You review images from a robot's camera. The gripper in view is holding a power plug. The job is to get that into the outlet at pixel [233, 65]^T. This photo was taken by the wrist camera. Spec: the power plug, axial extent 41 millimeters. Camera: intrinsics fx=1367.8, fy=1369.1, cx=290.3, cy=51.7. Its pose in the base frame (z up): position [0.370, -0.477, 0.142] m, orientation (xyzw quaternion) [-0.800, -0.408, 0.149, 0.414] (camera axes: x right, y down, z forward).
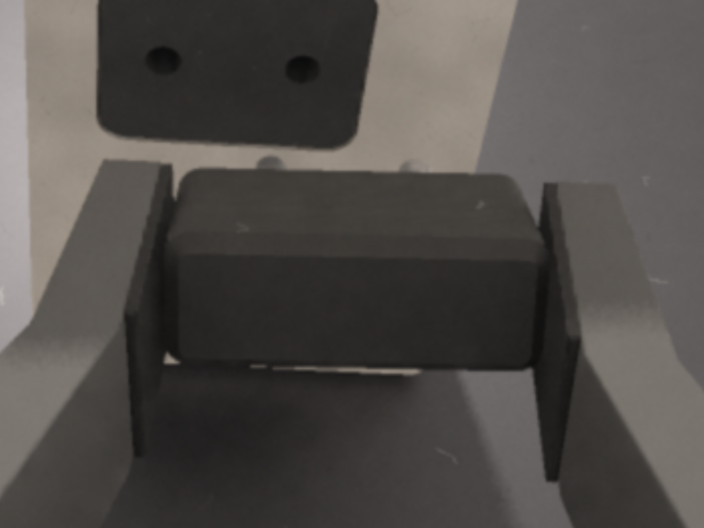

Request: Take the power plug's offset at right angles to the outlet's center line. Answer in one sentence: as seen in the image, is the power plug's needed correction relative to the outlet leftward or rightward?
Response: Its needed correction is leftward.
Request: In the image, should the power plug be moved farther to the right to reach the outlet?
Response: No
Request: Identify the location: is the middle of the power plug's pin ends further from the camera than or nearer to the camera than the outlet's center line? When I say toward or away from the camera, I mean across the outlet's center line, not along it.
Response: further
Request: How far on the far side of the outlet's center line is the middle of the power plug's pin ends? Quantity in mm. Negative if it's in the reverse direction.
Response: +8
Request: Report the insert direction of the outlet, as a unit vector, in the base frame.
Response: [-0.79, 0.61, 0.00]
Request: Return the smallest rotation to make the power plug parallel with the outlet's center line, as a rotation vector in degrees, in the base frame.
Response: [14, 18, 3]
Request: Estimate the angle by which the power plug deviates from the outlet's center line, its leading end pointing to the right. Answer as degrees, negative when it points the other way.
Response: +1
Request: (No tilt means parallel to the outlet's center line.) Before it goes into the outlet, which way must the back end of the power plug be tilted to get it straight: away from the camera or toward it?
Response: The back end must be tilted 23° away from the camera.
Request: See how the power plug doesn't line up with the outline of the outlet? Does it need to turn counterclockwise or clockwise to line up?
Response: clockwise
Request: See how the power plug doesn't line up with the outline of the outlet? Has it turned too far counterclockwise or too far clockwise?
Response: counterclockwise
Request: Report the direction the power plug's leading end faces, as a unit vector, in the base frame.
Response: [-0.70, 0.61, -0.38]
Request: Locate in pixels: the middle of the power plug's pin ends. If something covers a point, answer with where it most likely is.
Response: (342, 171)
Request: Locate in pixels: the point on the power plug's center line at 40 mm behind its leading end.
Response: (356, 306)
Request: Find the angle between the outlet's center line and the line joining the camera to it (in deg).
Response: 39°
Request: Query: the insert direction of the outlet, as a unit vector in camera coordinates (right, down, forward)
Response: [-0.02, -0.62, 0.79]
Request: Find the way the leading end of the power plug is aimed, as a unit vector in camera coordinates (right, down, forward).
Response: [0.00, -0.27, 0.96]
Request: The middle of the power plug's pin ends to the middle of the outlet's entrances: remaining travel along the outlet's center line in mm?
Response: 13 mm
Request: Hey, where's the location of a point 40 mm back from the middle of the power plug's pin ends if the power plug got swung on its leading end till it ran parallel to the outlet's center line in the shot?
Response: (361, 422)
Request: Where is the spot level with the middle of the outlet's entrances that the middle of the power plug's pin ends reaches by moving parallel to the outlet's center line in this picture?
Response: (337, 108)
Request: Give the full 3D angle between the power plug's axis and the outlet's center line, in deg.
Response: 23°
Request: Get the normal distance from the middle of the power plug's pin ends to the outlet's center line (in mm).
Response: 16 mm
